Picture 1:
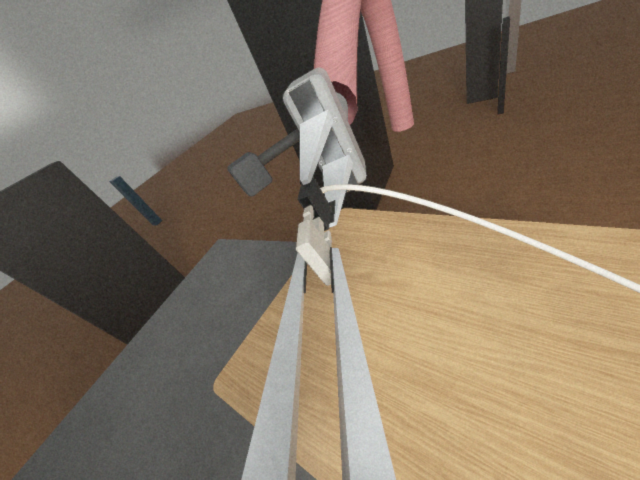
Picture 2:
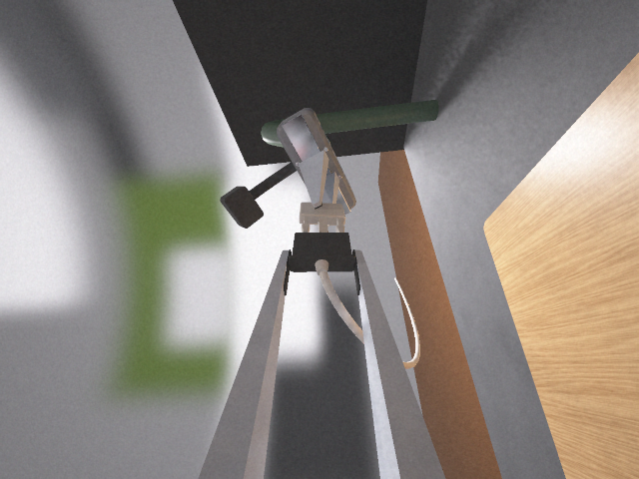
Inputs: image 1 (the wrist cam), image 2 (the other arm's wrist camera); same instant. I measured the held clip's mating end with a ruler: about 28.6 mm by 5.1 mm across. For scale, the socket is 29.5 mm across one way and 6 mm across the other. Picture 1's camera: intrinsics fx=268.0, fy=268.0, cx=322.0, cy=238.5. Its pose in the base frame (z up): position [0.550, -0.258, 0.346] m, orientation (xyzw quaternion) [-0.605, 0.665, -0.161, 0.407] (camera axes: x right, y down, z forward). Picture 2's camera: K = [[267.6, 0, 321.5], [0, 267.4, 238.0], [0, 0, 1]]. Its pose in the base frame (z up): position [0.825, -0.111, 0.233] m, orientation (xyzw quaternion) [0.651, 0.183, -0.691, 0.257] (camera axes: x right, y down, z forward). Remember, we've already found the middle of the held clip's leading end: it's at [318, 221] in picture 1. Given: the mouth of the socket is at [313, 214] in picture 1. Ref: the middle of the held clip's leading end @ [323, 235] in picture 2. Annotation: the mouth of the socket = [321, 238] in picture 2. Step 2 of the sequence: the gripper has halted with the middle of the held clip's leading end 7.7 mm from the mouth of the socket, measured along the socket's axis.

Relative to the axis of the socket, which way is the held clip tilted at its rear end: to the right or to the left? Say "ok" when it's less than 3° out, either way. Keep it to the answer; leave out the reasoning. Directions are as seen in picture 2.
ok
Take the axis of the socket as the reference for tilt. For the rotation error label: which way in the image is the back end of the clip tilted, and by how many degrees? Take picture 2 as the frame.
Left, 1.7°
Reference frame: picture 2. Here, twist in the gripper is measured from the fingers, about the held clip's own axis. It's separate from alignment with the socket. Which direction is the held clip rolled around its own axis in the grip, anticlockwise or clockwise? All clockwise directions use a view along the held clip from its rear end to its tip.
anticlockwise
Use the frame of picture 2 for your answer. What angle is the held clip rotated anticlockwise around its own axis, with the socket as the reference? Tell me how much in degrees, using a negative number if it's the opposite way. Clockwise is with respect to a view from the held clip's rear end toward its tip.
3.8
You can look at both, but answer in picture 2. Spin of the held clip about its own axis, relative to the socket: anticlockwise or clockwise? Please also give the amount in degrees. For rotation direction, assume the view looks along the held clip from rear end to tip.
anticlockwise, 3.8°
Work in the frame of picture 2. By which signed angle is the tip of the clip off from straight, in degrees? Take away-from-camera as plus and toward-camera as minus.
-6.2°
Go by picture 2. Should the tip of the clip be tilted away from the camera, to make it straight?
Yes
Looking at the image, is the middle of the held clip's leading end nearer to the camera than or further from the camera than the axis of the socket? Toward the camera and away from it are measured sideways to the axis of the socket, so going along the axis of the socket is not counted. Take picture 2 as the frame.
further
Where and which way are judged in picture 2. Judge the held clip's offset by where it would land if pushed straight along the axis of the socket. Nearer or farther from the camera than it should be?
farther
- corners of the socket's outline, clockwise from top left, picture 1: [299, 199], [307, 196], [327, 228], [319, 231]
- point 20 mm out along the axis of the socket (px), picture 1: [310, 233]
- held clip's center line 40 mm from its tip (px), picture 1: [318, 261]
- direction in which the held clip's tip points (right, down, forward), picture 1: [-0.01, -0.60, 0.80]
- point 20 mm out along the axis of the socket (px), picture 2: [321, 220]
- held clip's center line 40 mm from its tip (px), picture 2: [321, 209]
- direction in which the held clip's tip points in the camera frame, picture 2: [0.03, 0.50, -0.87]
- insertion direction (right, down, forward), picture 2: [0.00, 0.59, -0.81]
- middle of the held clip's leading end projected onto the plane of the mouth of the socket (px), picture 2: [323, 242]
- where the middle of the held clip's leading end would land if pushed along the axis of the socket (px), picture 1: [319, 214]
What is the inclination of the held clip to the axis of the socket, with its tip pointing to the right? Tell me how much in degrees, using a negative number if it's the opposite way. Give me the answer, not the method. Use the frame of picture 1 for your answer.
-4.2
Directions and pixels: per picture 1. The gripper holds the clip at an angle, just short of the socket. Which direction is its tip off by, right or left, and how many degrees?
Left, 4.2 degrees
